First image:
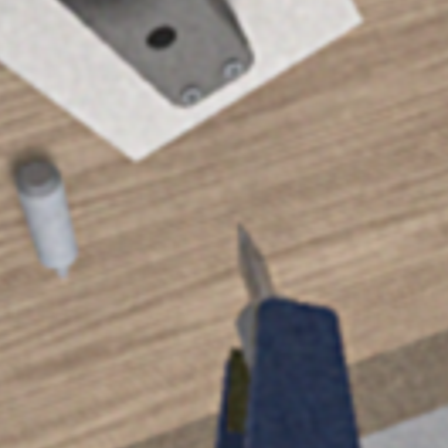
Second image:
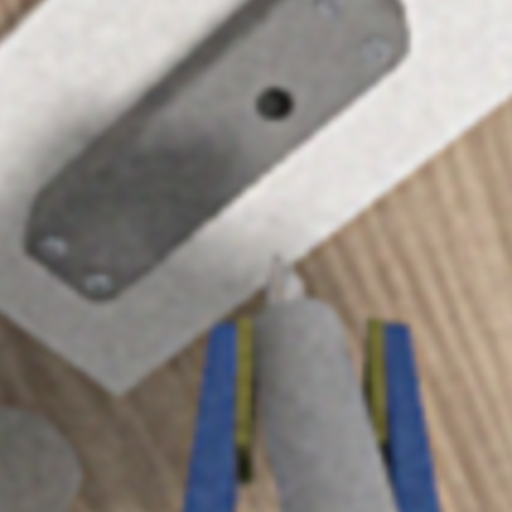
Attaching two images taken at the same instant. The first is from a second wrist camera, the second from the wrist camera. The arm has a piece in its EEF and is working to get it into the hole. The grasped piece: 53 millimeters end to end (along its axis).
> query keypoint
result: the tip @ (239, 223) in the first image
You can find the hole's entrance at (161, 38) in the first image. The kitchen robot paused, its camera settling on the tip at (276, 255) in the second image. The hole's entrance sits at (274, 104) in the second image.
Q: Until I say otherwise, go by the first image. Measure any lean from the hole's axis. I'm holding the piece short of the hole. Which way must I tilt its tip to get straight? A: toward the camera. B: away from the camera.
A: B
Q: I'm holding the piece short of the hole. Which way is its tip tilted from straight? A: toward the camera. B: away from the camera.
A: A
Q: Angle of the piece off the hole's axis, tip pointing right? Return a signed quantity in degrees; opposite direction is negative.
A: 4
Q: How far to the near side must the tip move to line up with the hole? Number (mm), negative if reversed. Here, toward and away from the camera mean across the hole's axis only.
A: 1
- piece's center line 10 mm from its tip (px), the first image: (256, 278)
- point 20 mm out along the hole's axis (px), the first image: (195, 120)
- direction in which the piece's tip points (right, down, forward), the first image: [-0.29, -0.91, 0.28]
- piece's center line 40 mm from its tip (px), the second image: (331, 483)
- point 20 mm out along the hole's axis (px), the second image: (272, 170)
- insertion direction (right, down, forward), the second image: [0.00, -0.59, 0.81]
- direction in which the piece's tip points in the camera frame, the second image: [-0.15, -0.59, 0.79]
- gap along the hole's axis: 42 mm
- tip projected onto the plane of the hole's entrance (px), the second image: (279, 100)
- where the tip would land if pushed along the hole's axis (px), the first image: (163, 41)
